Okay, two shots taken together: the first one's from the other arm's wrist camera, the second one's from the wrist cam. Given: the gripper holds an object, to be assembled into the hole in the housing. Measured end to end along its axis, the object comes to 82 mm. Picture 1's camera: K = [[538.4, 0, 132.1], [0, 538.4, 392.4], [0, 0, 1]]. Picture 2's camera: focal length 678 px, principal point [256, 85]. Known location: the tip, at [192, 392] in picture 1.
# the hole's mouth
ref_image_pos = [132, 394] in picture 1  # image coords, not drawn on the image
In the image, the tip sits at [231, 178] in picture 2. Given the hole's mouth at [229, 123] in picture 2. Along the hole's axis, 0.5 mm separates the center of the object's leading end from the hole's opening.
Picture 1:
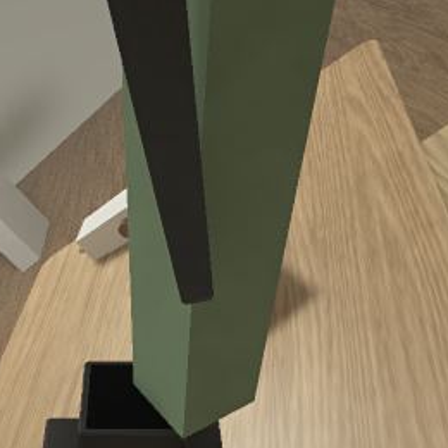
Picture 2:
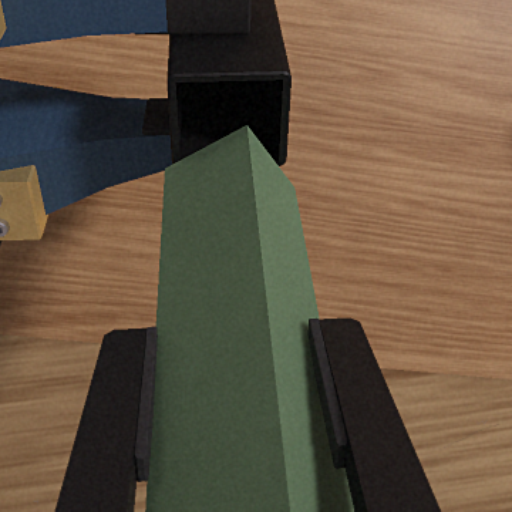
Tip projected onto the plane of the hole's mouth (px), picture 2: [230, 176]
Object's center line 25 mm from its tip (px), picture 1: [199, 301]
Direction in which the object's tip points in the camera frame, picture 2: [-0.08, -0.54, 0.84]

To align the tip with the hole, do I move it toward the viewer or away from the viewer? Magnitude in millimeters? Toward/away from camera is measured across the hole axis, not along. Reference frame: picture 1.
1 mm toward

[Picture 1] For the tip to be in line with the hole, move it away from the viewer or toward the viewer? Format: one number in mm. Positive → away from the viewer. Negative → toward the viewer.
-1

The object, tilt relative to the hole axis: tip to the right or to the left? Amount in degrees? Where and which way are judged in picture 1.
2 degrees right

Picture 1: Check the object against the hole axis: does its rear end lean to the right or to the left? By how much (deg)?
2 degrees left

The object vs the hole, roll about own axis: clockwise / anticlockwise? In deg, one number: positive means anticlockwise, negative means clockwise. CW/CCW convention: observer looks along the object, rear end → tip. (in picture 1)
32

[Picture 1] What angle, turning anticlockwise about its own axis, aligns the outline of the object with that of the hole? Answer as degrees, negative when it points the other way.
-32

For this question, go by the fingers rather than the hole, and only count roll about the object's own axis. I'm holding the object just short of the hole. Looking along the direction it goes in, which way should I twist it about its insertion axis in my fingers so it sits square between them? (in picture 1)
Clockwise

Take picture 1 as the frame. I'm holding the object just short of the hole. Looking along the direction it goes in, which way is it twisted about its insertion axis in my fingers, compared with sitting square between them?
Counterclockwise
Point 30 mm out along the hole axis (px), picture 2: [238, 240]

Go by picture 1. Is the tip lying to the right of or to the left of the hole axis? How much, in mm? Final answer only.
13 mm right

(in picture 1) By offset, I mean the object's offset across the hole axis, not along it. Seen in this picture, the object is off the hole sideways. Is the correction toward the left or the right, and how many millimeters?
Toward the left, 13 mm
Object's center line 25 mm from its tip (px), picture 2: [237, 272]
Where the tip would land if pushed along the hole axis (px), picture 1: [192, 393]
